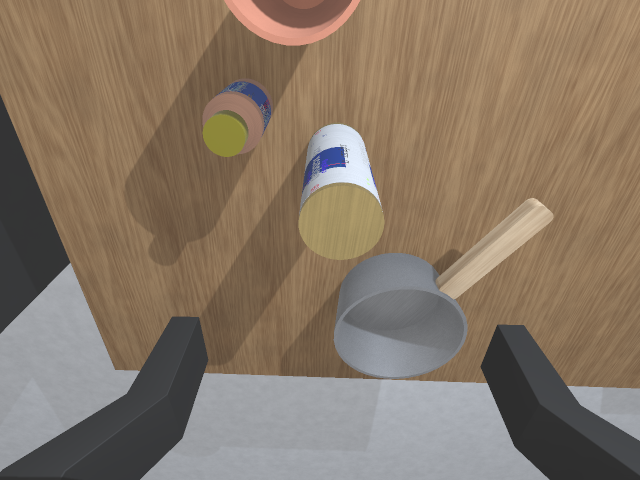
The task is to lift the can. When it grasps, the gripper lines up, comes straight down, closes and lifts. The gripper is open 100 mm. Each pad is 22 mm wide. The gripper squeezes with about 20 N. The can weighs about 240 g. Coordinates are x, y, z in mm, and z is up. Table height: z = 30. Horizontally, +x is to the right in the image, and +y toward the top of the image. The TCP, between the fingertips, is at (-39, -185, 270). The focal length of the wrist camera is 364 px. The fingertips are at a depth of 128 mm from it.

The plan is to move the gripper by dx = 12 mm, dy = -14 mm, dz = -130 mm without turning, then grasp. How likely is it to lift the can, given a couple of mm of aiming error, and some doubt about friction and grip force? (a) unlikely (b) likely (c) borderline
b

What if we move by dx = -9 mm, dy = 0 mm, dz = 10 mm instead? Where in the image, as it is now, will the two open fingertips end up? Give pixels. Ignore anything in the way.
(167, 363) and (471, 371)

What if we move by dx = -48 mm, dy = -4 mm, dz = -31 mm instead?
(115, 289) and (347, 295)

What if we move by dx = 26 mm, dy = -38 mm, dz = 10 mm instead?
(282, 428) and (542, 434)
